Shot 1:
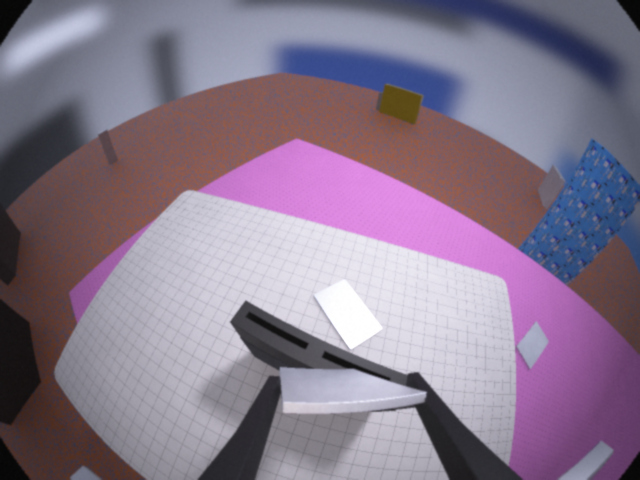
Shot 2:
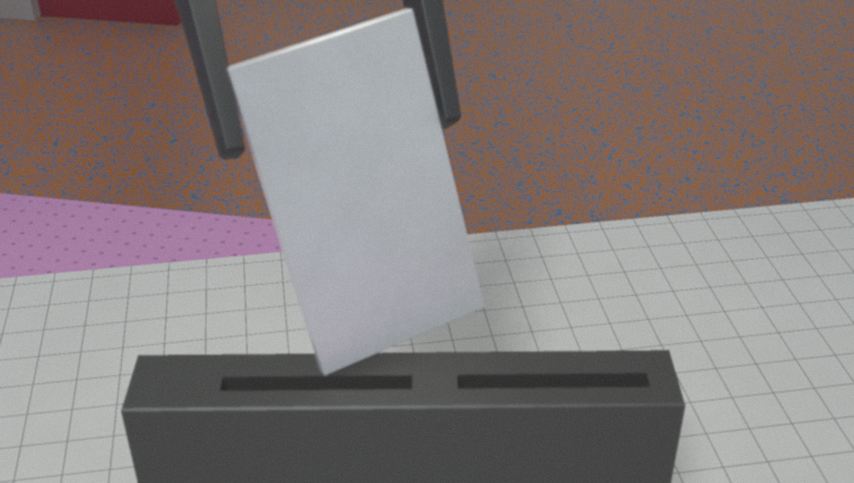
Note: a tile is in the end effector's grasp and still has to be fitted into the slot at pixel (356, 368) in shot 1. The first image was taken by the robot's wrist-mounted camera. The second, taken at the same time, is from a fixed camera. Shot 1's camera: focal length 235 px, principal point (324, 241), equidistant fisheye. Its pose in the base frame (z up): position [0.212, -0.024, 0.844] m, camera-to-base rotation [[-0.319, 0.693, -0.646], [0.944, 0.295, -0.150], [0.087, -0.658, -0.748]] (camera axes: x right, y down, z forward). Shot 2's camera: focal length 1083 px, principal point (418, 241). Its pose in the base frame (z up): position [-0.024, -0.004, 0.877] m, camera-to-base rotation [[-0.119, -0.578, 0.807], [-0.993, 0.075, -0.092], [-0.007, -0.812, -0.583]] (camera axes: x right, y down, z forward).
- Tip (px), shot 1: (317, 371)
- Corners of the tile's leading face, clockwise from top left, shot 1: (279, 367), (353, 369), (353, 374), (279, 372)
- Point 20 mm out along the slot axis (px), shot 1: (364, 362)
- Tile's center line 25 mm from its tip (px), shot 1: (325, 378)
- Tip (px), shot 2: (404, 338)
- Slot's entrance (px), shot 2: (316, 383)
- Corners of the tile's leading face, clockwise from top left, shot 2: (320, 370), (478, 303), (484, 307), (324, 375)
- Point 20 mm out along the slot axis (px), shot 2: (311, 320)
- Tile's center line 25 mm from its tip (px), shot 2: (379, 250)
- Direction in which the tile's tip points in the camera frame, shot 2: [0.24, 0.90, 0.37]
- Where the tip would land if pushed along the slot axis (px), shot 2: (404, 347)
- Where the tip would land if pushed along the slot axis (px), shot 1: (317, 372)

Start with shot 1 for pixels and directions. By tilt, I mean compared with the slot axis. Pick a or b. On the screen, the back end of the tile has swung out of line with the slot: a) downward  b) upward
a

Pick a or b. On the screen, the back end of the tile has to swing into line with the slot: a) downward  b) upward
b

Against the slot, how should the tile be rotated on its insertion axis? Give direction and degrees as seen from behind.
Clockwise 25°

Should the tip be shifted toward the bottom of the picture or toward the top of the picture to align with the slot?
Up

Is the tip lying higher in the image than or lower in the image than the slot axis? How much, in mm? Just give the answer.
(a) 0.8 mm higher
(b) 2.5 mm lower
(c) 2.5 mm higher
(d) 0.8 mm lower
b

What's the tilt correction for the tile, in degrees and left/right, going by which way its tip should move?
6° right

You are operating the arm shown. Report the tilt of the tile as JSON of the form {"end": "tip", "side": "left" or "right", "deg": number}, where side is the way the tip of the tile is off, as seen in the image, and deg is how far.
{"end": "tip", "side": "left", "deg": 6}

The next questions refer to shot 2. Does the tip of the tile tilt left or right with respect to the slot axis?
Right

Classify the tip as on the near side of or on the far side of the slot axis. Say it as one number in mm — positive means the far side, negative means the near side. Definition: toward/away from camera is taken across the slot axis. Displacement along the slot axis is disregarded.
+11.3
